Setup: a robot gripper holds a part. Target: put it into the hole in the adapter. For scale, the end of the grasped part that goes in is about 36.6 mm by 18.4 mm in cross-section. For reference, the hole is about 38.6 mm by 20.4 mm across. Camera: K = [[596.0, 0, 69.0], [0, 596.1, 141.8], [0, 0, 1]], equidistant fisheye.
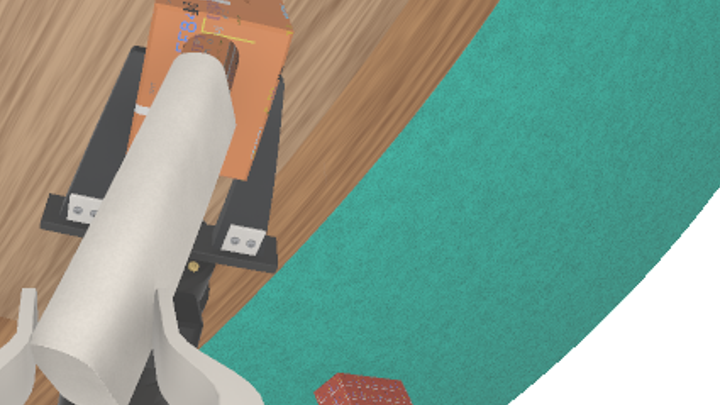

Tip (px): (205, 96)
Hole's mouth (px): (203, 83)
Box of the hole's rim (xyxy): [169, 33, 239, 130]
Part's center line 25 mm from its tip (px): (184, 146)
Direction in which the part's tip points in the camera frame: [0.41, -0.68, 0.60]
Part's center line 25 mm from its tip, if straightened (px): (205, 136)
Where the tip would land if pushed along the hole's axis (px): (204, 84)
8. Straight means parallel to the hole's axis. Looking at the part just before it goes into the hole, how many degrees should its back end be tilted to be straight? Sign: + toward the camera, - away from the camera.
+12°
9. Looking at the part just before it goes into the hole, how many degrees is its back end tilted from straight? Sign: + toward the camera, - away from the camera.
-12°
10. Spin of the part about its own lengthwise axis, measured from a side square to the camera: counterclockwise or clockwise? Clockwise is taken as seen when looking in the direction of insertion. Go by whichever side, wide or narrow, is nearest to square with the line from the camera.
Counterclockwise
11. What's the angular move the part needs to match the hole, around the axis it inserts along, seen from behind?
23 degrees clockwise
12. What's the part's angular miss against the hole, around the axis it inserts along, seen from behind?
23 degrees counterclockwise
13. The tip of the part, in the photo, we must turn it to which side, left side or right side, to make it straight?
left
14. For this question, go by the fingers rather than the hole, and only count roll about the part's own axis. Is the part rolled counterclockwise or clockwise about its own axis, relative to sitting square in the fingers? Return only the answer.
Counterclockwise
